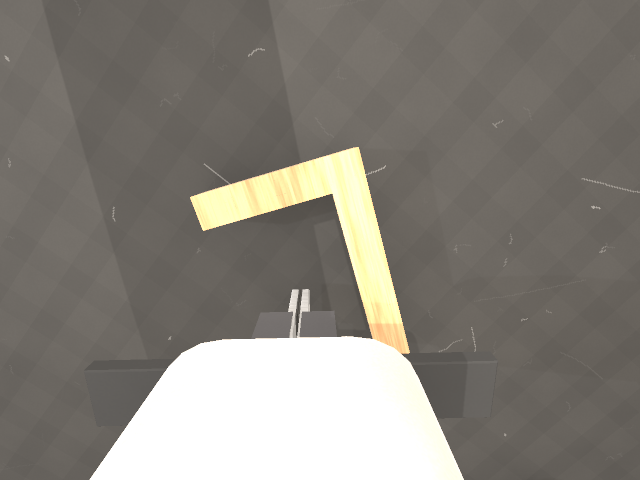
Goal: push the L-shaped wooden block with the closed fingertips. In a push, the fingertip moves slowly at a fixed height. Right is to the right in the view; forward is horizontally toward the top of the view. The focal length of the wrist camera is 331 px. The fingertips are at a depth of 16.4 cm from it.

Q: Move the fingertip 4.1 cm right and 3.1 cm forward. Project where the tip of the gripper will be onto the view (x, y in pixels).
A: (387, 247)

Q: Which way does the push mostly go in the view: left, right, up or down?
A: right

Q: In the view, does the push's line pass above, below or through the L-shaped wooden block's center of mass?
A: Below it

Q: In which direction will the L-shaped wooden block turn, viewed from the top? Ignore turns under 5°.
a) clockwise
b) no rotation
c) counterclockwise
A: c

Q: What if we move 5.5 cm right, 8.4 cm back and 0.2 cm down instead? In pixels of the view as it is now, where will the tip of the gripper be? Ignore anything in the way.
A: (400, 441)

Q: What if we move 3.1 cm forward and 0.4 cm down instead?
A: (301, 245)

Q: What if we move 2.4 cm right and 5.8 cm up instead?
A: (367, 387)
